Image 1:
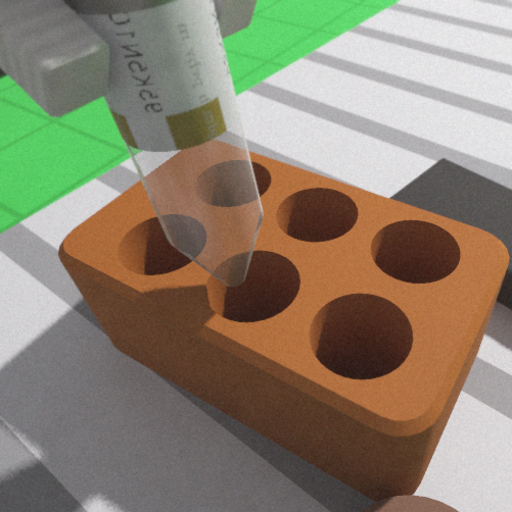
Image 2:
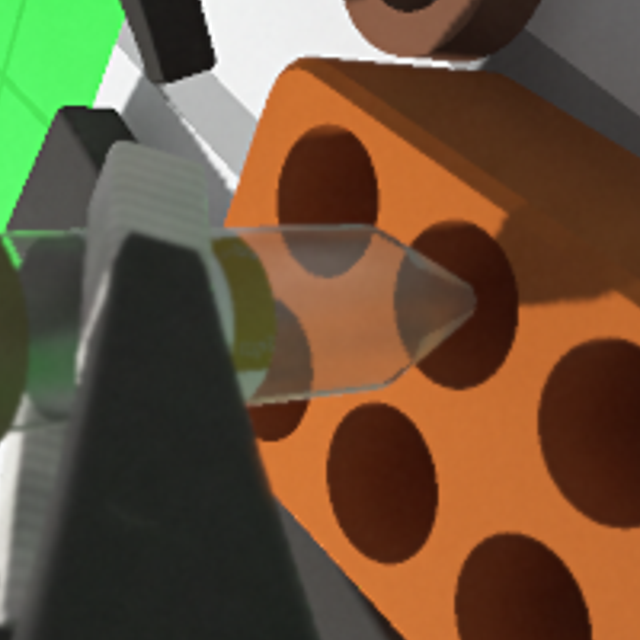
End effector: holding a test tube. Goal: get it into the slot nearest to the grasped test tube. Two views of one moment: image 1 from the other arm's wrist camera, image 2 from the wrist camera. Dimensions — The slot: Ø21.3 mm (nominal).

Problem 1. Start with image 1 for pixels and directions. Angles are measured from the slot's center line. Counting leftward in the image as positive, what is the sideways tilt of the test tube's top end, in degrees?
3°
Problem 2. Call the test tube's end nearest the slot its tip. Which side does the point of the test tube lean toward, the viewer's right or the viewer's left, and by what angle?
The viewer's right, 3°
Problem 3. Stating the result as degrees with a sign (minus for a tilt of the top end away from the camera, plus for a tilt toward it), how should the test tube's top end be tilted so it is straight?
+2°
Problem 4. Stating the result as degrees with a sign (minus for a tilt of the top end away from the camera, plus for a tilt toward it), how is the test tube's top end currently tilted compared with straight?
-2°
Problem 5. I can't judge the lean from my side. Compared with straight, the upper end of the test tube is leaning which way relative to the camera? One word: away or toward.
away
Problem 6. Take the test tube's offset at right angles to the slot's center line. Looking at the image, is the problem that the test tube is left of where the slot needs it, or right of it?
It's left of it.
